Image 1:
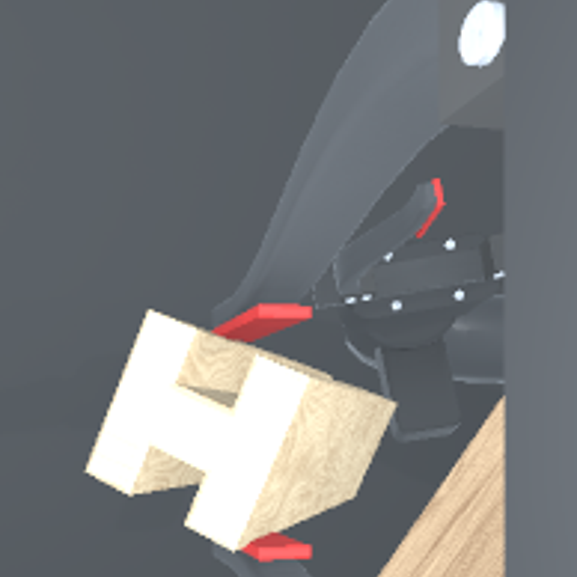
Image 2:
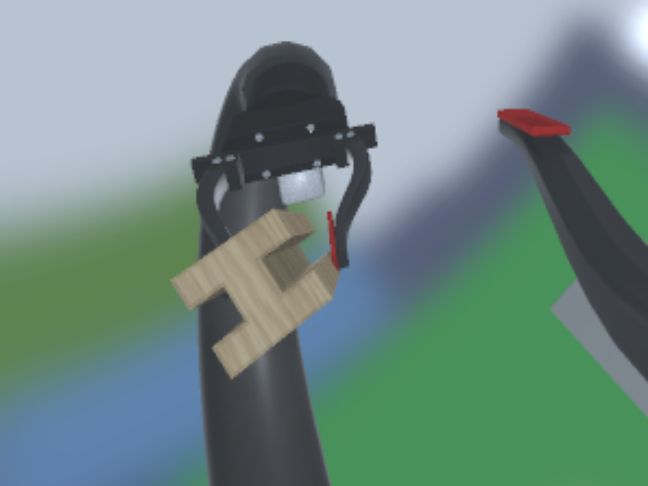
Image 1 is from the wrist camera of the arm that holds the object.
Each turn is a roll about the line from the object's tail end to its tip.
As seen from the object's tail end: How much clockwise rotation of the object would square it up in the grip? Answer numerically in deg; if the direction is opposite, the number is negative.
-24
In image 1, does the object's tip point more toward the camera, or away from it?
Away
